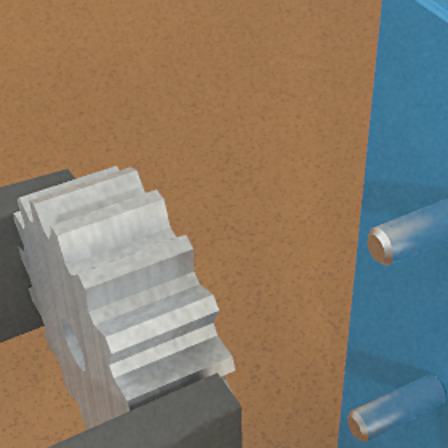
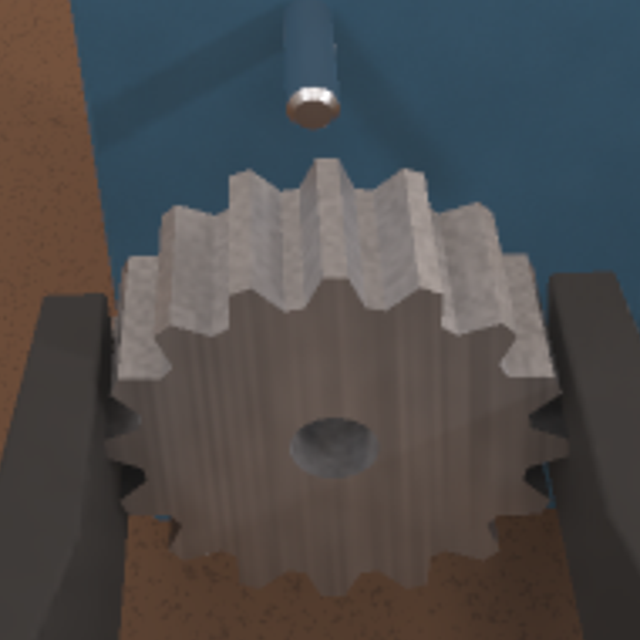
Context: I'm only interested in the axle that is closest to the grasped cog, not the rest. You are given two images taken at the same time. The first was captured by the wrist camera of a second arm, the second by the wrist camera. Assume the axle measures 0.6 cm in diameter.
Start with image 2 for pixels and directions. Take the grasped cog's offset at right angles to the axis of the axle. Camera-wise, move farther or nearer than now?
Farther
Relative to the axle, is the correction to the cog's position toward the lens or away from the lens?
Away from the lens
